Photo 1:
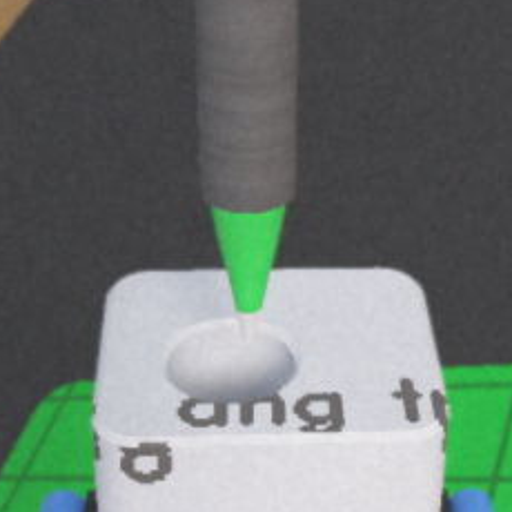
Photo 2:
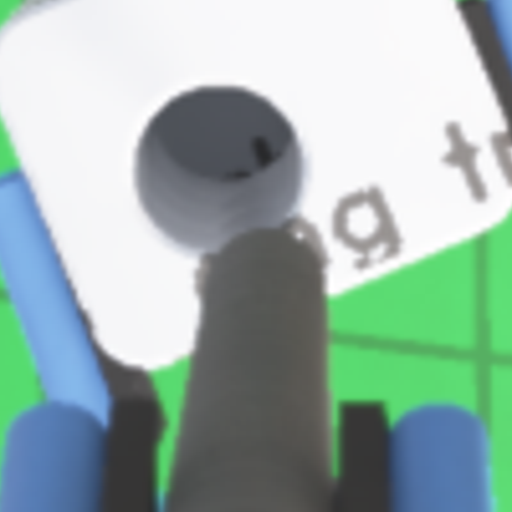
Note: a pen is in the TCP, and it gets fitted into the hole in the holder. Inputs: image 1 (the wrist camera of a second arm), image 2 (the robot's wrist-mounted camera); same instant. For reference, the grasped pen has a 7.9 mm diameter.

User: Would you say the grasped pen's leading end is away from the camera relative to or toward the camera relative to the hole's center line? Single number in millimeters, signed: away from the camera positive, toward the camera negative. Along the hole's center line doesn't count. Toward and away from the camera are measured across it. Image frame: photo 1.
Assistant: -5.6
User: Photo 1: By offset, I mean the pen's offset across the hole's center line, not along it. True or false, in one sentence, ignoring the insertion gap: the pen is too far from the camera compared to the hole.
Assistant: False, it is not too far from the camera.
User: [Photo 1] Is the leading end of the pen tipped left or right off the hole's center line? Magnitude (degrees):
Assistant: Right, 1°
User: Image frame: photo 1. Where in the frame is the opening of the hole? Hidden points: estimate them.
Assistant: (231,359)
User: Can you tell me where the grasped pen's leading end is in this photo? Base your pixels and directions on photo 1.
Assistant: (249,342)
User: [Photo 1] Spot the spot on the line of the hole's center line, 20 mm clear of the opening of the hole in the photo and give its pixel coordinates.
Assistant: (230,176)
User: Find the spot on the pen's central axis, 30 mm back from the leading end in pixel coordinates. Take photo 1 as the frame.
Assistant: (246,34)
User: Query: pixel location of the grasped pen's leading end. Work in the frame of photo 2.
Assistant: (269,247)
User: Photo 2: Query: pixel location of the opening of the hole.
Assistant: (217,168)
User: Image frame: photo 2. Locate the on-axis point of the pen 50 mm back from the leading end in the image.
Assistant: (256,407)
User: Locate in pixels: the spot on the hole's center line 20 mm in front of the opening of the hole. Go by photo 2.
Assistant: (212,213)
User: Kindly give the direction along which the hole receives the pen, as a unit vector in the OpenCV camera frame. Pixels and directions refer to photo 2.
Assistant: [-0.09, 0.02, 1.00]
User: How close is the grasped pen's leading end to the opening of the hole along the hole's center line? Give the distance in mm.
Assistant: 6.1 mm
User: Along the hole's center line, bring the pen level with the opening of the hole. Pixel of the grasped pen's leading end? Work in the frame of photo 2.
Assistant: (269,232)
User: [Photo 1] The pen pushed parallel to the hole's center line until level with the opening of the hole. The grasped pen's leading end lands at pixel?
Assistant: (248,396)
